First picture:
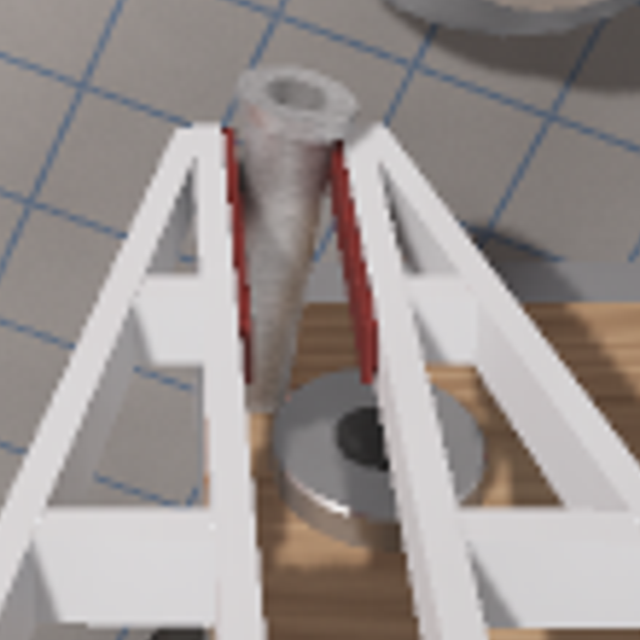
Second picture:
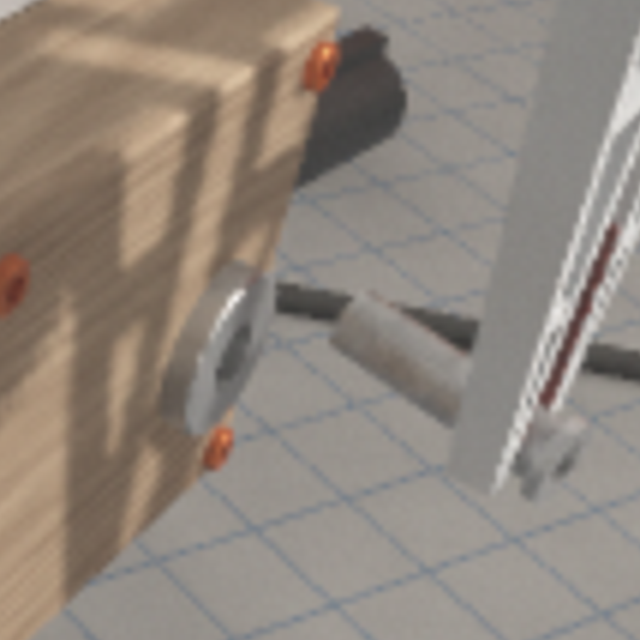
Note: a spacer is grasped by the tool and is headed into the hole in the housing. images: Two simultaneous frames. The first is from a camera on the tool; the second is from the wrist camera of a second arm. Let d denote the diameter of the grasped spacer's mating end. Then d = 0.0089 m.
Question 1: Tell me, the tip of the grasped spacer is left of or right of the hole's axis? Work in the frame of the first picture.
Left

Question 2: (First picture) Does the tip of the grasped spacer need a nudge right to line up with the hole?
Yes

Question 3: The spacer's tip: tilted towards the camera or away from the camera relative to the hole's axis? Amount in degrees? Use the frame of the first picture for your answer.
6° towards

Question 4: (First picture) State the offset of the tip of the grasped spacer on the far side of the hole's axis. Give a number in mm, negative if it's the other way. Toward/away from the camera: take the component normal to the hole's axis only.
-4.7

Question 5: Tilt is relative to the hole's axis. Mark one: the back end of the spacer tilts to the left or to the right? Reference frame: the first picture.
right
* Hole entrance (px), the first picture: [378, 437]
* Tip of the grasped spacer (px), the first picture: [244, 386]
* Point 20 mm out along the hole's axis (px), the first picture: [381, 278]
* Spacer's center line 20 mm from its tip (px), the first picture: [275, 214]
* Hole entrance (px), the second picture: [233, 356]
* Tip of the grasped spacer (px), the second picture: [352, 319]
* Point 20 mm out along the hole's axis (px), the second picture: [374, 423]
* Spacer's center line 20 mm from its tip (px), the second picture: [477, 404]
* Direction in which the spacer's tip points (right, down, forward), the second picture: [-0.71, -0.57, 0.41]
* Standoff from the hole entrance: 9.3 mm
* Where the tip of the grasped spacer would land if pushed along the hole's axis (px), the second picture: [289, 290]
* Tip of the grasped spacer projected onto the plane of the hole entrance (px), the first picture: [244, 459]

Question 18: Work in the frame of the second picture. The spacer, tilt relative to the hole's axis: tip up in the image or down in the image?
Up

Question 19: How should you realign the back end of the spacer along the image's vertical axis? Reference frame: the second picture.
Tilt it up

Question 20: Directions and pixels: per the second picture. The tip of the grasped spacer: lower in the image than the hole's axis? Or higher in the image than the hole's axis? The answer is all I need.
Higher

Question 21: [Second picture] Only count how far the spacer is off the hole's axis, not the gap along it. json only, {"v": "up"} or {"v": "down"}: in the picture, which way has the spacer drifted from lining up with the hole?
{"v": "up"}
